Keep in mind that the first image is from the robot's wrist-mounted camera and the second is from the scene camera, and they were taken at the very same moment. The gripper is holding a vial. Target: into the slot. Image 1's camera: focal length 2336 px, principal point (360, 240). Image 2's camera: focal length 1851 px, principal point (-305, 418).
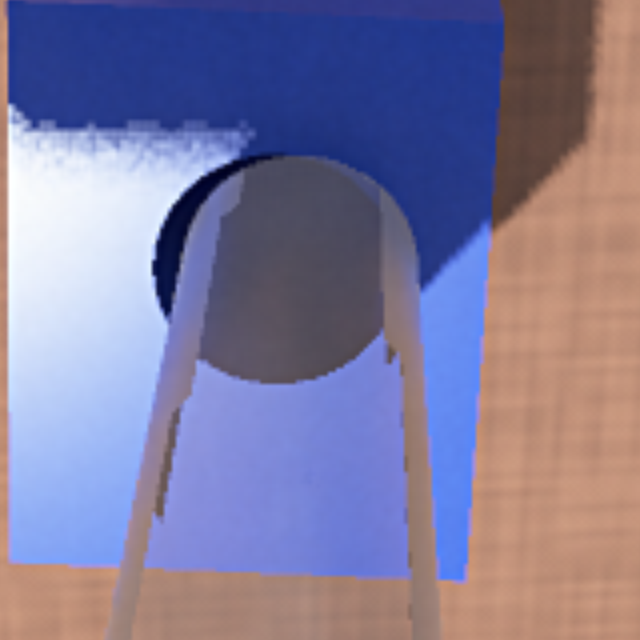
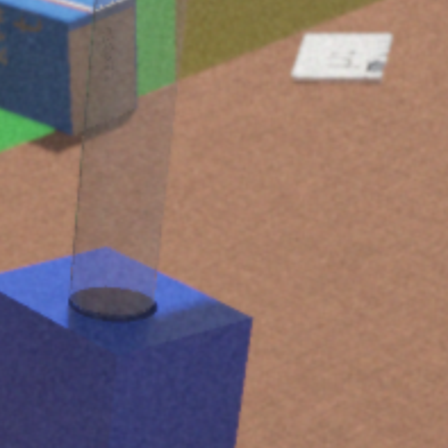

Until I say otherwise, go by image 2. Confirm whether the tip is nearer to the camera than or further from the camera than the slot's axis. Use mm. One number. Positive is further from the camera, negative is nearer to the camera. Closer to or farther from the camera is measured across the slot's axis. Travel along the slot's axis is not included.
-2
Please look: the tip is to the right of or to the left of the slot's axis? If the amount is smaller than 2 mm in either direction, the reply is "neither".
neither
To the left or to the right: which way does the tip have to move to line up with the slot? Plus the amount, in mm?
0 mm
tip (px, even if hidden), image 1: (300, 261)
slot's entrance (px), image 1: (275, 271)
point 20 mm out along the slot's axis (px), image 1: (263, 397)
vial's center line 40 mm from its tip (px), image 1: (281, 556)
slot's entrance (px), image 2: (112, 304)
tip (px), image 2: (110, 302)
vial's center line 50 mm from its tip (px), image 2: (137, 27)
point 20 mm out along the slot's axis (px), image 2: (123, 199)
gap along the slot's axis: 1 mm
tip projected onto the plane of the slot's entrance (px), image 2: (110, 308)
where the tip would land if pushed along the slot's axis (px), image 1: (301, 255)
